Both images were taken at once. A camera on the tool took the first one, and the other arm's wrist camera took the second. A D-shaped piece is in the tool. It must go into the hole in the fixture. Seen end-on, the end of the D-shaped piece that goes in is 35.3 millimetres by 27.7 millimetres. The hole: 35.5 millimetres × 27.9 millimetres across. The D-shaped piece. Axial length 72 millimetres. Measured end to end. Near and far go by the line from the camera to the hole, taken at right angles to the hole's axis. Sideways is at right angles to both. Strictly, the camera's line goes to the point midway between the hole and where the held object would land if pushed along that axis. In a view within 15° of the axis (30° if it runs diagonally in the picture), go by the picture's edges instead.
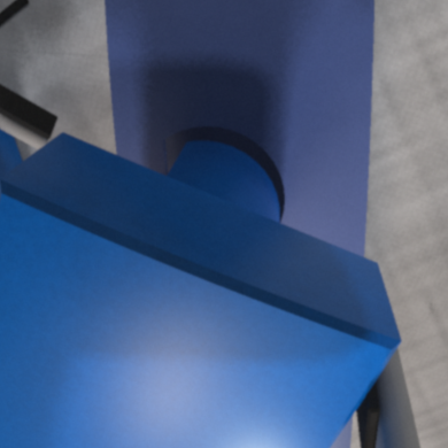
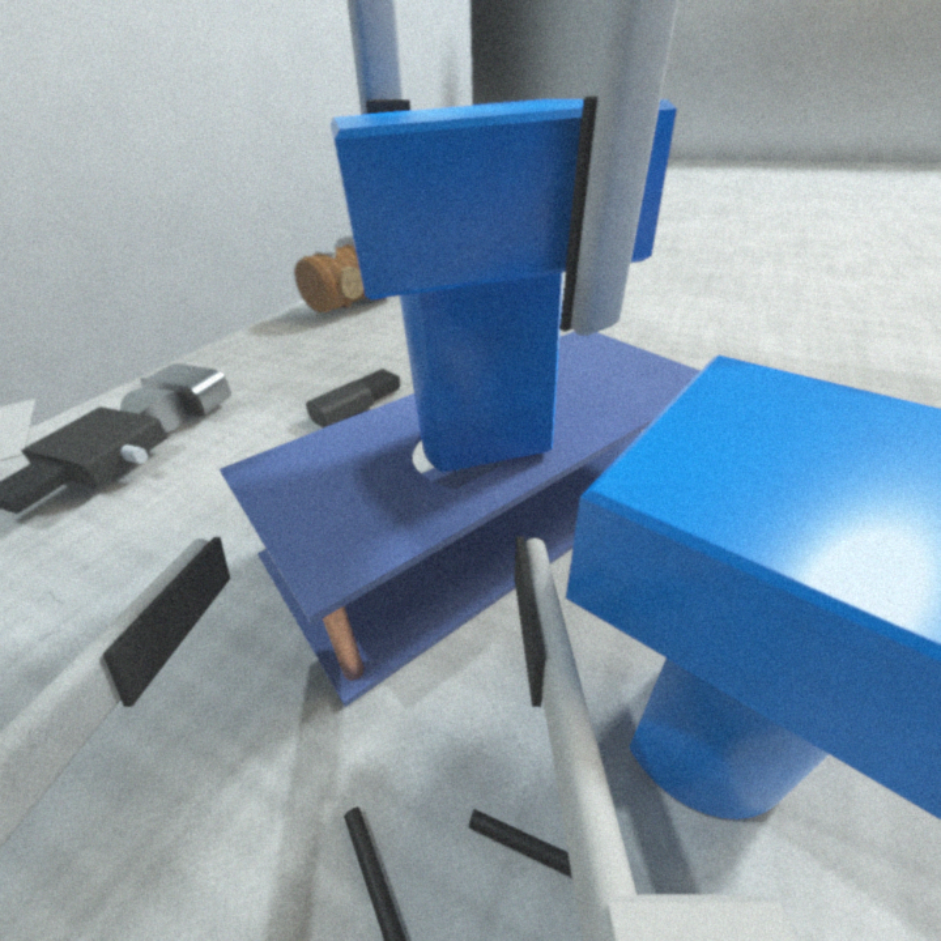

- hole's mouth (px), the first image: (210, 198)
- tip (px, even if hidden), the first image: (205, 211)
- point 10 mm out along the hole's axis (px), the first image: (204, 216)
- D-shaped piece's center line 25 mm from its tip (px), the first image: (189, 259)
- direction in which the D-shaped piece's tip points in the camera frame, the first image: [-0.01, -0.35, 0.94]
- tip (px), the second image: (487, 442)
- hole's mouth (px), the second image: (477, 448)
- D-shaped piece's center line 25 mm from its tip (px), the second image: (483, 357)
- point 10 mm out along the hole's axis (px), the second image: (476, 416)
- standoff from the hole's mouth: 1 mm
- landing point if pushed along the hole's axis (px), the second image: (487, 446)
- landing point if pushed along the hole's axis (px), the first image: (205, 209)
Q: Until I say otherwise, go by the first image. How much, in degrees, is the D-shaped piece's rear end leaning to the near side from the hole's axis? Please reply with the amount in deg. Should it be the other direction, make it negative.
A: 2
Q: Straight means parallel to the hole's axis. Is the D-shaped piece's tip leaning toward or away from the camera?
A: It's leaning away from the camera.
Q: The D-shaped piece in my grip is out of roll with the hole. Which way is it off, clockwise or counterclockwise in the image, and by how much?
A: Clockwise, by 24°.
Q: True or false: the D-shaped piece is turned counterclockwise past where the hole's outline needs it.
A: False
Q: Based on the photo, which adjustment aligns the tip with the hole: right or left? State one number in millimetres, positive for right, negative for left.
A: 0
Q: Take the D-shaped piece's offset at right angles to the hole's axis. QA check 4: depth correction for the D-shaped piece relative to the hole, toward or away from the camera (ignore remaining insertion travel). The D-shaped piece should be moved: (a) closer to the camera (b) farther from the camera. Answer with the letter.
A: a
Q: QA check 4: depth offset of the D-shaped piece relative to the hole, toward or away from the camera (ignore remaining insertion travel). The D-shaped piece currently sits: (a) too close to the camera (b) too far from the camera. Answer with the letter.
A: b
